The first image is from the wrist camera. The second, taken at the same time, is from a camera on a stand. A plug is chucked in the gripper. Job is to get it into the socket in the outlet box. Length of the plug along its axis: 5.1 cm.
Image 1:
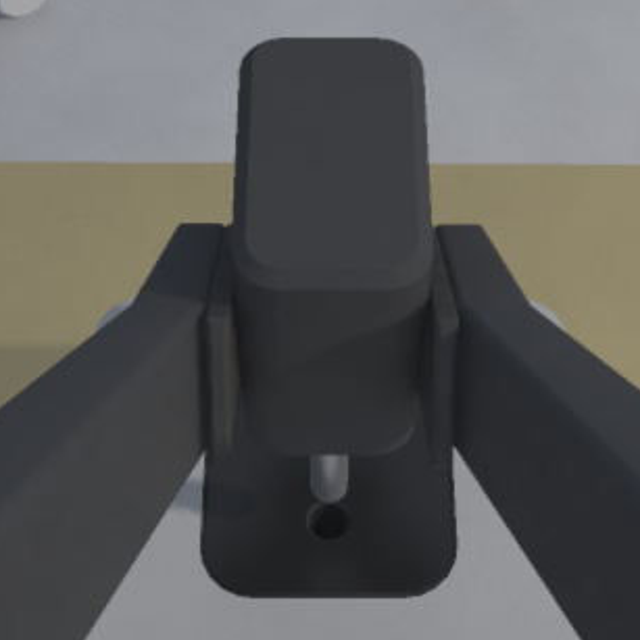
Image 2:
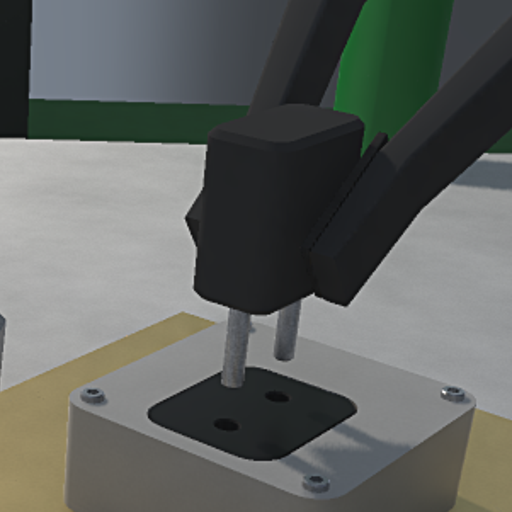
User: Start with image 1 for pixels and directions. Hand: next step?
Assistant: It's lined up and straight, so push it straight in.
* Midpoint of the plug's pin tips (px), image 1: (329, 419)
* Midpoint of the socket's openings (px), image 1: (328, 454)
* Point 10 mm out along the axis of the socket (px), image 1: (329, 414)
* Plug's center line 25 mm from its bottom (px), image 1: (330, 304)
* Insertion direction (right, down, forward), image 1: [-0.02, 0.56, 0.83]
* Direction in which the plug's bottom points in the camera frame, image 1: [-0.02, 0.57, 0.82]
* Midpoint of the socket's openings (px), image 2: (253, 410)
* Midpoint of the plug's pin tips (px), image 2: (258, 371)
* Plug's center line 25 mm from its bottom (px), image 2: (272, 254)
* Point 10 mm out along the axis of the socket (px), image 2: (258, 366)
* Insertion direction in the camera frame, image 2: [-0.03, 0.88, 0.47]
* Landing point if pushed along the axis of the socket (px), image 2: (253, 410)
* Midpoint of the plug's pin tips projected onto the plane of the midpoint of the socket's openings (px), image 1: (328, 454)
